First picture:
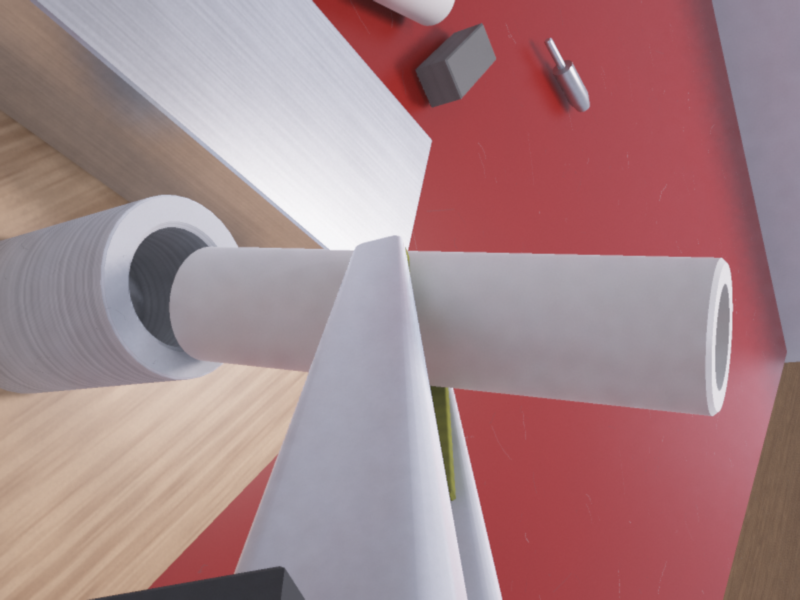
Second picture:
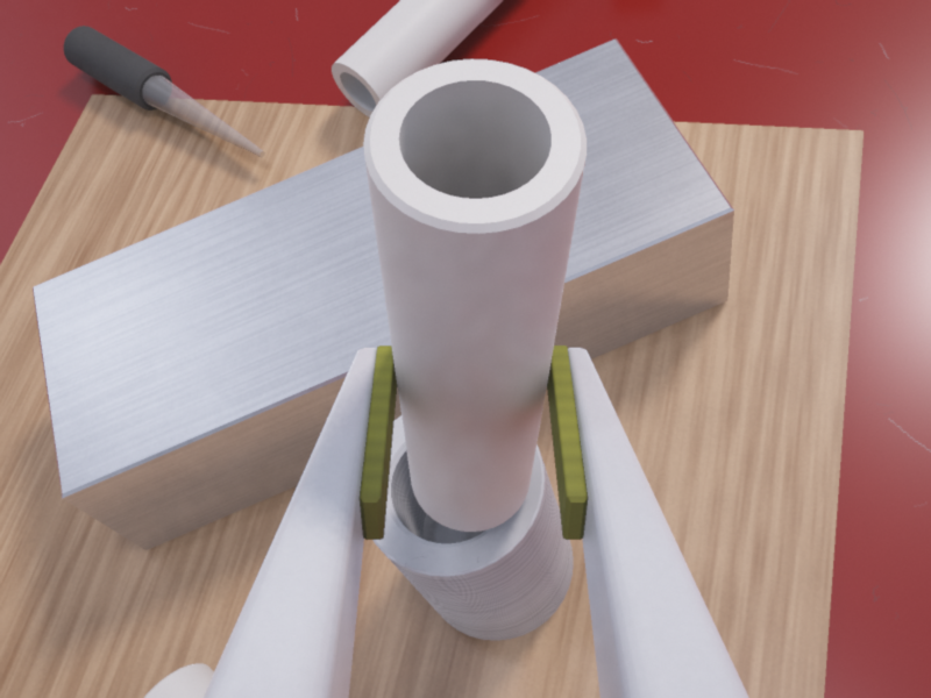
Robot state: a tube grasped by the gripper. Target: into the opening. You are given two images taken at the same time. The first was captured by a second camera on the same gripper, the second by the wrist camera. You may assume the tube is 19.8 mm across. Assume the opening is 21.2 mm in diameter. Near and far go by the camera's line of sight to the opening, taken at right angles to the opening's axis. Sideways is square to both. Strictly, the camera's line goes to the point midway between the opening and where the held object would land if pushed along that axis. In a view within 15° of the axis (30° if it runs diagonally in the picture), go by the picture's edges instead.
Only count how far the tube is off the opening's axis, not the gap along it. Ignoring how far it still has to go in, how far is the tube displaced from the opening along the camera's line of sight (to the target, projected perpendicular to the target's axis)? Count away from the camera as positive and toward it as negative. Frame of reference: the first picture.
+2.1 mm
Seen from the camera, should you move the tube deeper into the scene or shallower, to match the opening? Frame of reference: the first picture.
Shallower
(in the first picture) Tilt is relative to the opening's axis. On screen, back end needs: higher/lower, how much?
Higher, 10.1°
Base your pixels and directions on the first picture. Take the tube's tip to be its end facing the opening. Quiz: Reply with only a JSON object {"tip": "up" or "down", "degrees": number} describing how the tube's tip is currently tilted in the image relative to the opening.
{"tip": "up", "degrees": 10.1}
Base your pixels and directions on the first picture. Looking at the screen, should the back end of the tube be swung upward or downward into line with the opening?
upward
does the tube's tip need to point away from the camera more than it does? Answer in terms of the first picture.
yes
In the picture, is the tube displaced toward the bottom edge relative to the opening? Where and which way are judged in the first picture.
Yes
